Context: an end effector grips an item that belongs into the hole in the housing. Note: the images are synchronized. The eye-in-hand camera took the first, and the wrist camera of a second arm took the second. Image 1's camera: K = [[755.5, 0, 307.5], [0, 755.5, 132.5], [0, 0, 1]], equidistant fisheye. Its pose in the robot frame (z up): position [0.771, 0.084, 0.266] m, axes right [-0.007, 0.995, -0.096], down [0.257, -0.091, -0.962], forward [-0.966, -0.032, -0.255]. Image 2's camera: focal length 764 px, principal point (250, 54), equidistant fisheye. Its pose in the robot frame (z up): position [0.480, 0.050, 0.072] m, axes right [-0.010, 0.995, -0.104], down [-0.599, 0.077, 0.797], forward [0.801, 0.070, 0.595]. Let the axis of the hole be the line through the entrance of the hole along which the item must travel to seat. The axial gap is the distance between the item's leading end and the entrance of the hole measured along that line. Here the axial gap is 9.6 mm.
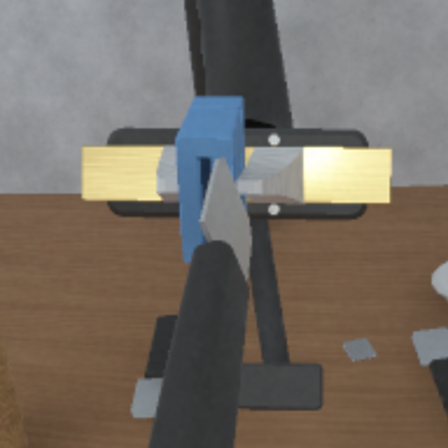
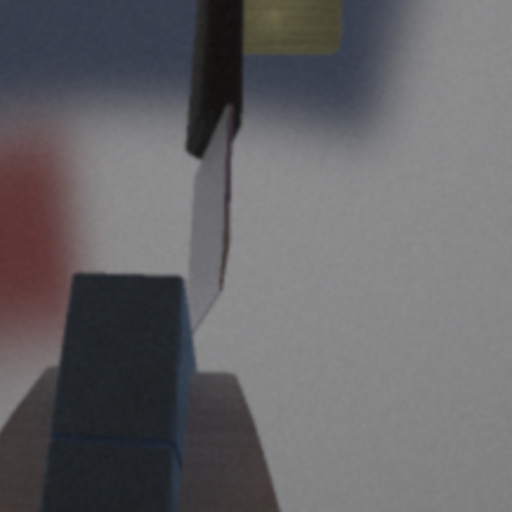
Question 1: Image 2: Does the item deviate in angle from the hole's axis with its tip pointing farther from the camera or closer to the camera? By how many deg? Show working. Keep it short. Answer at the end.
Tip at (204, 314)
50 mm back along its center line: (213, 119)
If it were straight, that would be at (212, 124)
The difference has a component of 5.1 px closer to the camera
At about 2.9 px/mm, that's 5.1 / 2.9 = 1.8 mm
Its tail end leans asin(1.8 / 50) = 2° that way, so its tip points farther from the camera
=> 2° farther

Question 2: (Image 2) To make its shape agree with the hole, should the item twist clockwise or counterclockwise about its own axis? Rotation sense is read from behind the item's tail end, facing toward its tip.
clockwise

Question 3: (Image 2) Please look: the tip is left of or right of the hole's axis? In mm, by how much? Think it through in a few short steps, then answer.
Tip at (204, 314), hole at (143, 335)
Gap along the axis ≈ 9.6 mm
Pushed straight in, it lands at (203, 359)
Its miss has a component of 61.4 px right
Scale that way ≈ 5.53 px/mm
Offset = 61.4 / 5.53 = 11.1 mm
=> 11.1 mm right

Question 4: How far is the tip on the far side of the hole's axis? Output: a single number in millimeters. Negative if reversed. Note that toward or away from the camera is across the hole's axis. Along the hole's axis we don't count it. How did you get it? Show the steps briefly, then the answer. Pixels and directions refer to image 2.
Image 2: tip at (204, 314), hole at (143, 335)
Image 1: tip at (236, 188), hole at (206, 203)
Let g be the gap along the axis, d the offset away from image 2's camera, and s the offset to the right in image 2
s ≈ 11.1 mm
In image 2 it looks 5.2 mm out along the axis: 0.9 g - 0.44 d + 0.02 s = 5.2
In image 1 it looks -6.3 mm out along the axis: 0.45 g - 0.82 d - 0.34 s = -6.3
Solving: g = 9.6 mm, d = 8.4 mm
=> 8.4

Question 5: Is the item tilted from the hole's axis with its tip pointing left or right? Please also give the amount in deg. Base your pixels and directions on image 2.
0°
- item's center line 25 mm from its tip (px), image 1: (228, 231)
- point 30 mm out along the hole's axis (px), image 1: (194, 250)
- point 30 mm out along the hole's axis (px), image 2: (155, 201)
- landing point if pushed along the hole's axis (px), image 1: (238, 175)
